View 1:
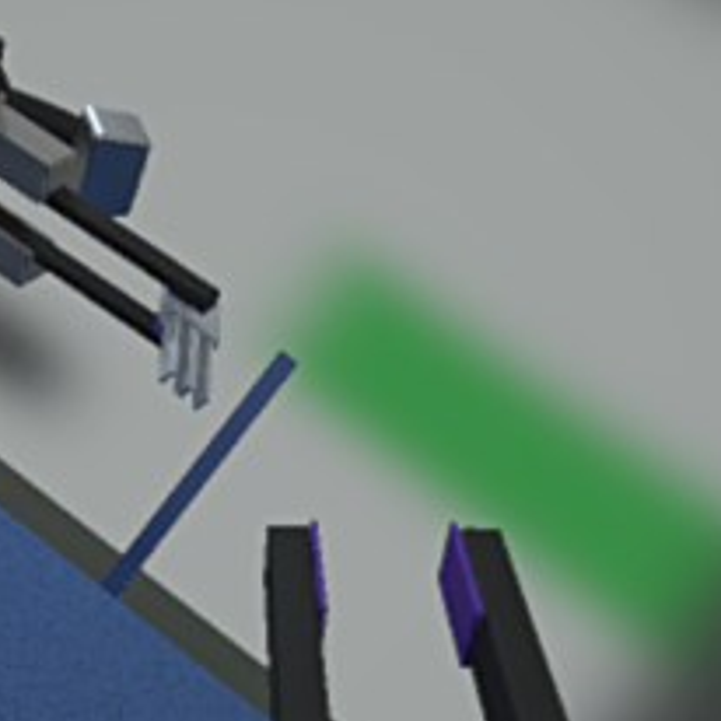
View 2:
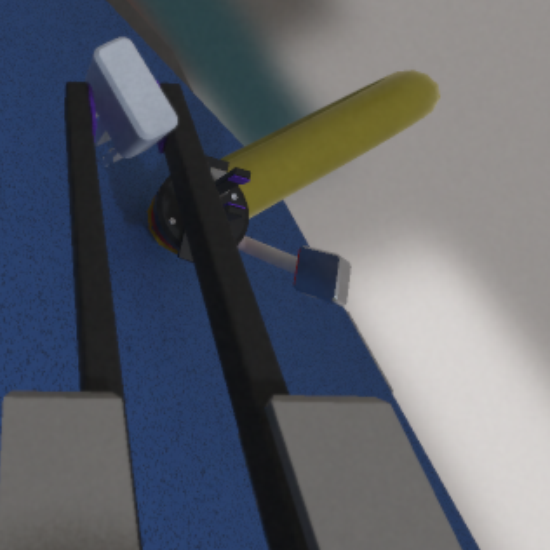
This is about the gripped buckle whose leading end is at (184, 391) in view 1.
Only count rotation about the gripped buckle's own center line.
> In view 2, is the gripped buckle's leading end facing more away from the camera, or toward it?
Away

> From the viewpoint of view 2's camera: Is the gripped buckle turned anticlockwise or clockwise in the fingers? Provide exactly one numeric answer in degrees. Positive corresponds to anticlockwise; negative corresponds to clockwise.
27

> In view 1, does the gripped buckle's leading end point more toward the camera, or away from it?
Toward

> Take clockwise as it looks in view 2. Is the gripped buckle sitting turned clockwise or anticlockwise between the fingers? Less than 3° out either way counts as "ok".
Anticlockwise
